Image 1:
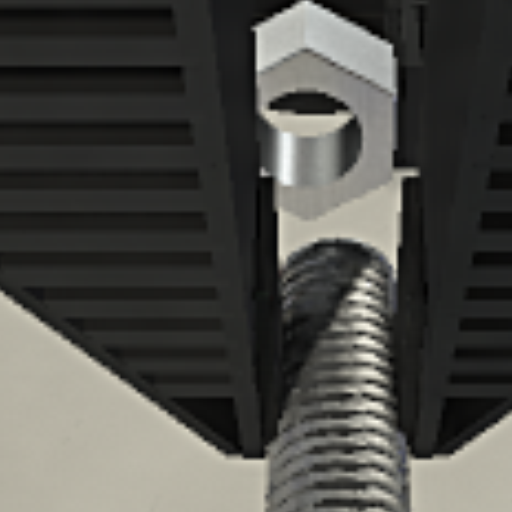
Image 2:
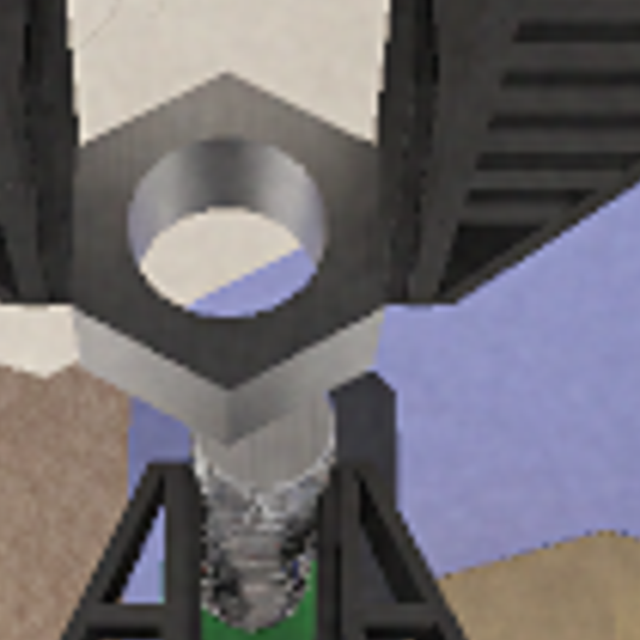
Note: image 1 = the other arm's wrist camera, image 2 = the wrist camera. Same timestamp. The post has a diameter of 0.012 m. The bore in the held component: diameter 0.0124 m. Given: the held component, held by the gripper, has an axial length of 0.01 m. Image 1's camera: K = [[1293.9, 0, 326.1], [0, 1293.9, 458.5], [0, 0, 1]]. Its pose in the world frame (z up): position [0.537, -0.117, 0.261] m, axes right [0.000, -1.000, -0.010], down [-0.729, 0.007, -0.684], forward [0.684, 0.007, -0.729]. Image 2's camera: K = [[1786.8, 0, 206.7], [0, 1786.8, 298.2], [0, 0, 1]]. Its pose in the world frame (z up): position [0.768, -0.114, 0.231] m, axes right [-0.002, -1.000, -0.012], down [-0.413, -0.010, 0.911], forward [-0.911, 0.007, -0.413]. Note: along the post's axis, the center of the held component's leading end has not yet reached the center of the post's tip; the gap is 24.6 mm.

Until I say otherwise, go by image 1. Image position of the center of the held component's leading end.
(306, 140)
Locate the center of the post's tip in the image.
(336, 283)
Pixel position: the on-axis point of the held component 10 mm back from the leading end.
(307, 91)
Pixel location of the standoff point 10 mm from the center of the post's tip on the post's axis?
(336, 219)
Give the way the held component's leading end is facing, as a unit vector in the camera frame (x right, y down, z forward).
[0.00, 0.74, -0.68]
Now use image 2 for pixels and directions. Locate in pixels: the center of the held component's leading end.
(226, 291)
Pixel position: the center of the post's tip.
(263, 421)
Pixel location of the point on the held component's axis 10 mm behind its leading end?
(227, 226)
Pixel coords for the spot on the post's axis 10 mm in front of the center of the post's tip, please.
(267, 375)
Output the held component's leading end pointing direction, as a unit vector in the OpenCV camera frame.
[0.00, 0.40, 0.91]
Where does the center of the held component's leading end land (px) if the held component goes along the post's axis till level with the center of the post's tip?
(224, 417)
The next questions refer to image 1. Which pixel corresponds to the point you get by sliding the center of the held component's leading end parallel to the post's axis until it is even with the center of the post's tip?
(303, 286)
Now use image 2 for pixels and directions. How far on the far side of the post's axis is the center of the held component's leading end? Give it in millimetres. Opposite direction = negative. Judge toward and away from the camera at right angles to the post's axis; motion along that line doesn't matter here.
0.2
